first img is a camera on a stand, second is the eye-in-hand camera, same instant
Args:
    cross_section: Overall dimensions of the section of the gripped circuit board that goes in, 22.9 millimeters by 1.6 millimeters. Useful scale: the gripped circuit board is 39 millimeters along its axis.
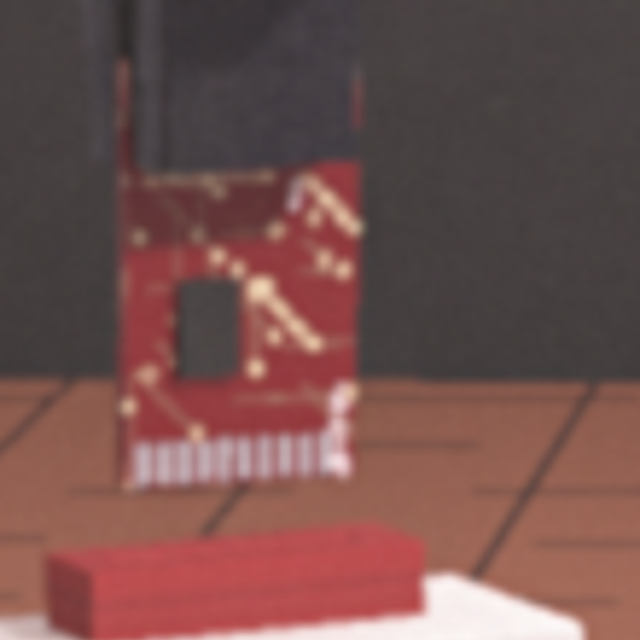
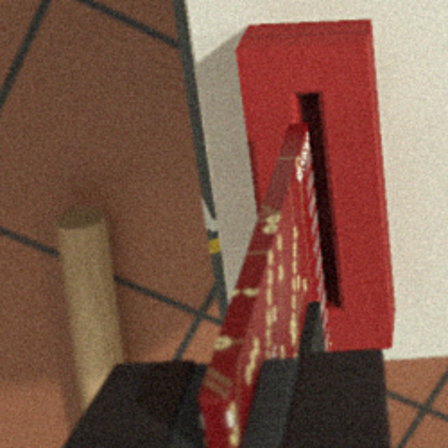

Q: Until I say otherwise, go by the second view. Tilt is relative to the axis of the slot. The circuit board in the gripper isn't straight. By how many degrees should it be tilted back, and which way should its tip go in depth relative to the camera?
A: 2°, tip toward the camera

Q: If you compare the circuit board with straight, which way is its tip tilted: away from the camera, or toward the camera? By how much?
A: Away from the camera, 2 degrees

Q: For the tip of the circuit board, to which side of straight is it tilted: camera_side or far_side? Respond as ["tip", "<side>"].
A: ["tip", "far_side"]
